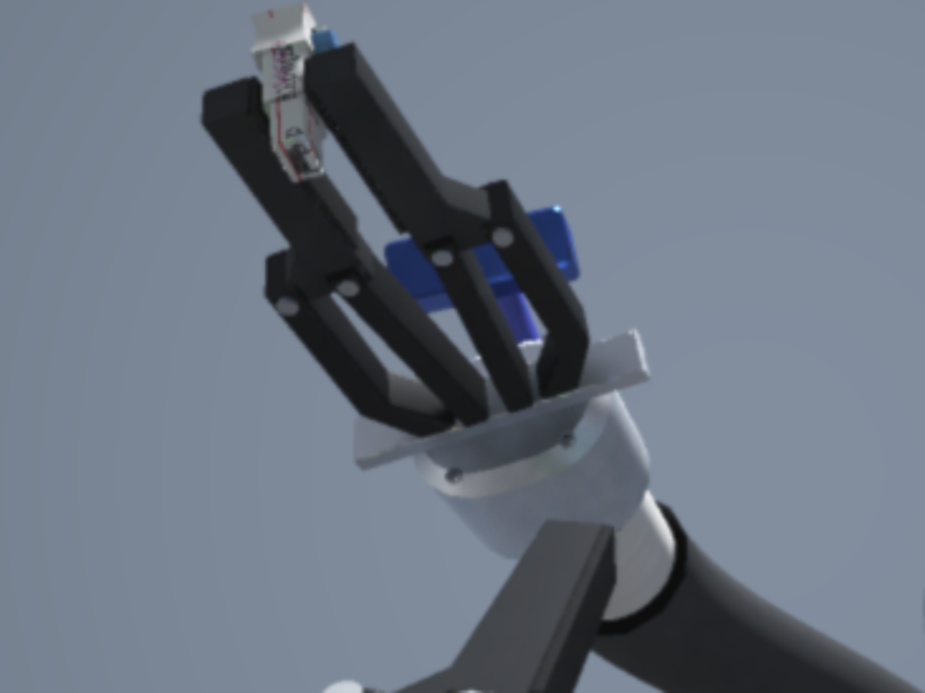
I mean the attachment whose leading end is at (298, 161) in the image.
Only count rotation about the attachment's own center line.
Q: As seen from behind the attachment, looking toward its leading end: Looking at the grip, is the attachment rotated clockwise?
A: No

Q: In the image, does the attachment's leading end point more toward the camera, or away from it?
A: Toward
